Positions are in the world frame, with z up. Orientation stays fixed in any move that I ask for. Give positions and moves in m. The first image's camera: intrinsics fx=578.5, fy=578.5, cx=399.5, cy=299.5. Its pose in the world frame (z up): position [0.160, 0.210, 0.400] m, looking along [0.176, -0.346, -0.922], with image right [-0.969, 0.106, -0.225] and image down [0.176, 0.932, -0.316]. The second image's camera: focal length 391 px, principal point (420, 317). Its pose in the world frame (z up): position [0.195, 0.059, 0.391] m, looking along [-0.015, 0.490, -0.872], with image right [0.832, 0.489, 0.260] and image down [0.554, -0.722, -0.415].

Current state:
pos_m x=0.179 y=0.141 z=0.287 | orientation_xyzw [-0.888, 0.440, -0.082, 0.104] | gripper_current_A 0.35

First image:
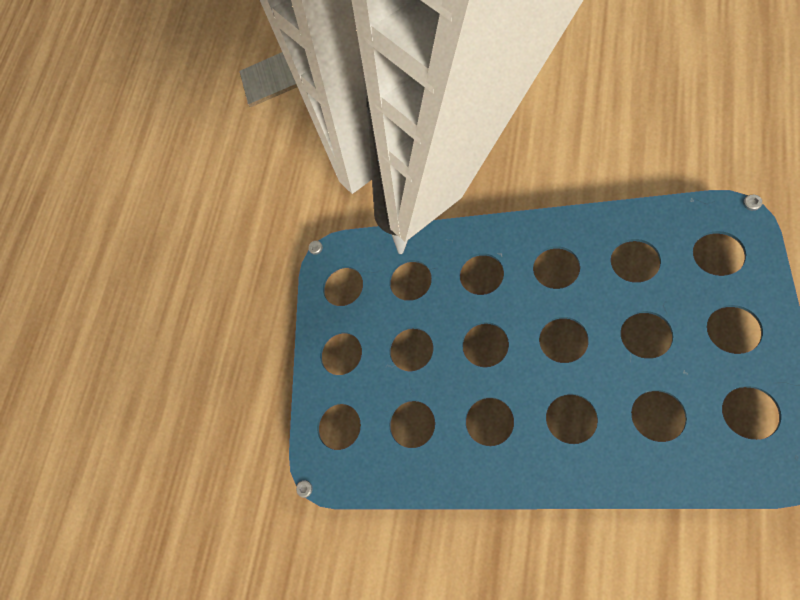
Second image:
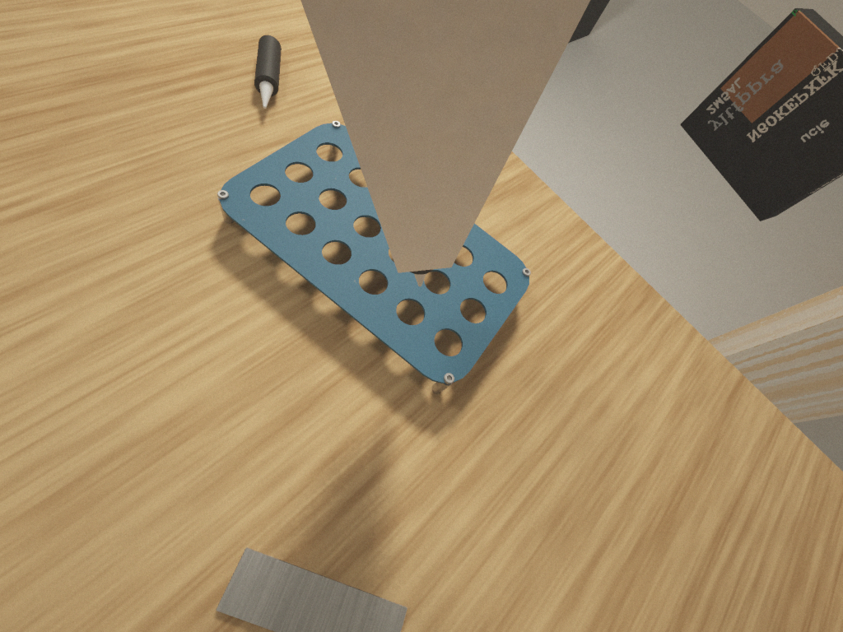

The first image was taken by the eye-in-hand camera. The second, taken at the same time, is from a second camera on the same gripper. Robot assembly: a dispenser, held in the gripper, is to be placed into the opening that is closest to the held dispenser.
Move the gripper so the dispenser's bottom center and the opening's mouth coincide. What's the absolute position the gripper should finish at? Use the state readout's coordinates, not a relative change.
x=0.181 y=0.141 z=0.265
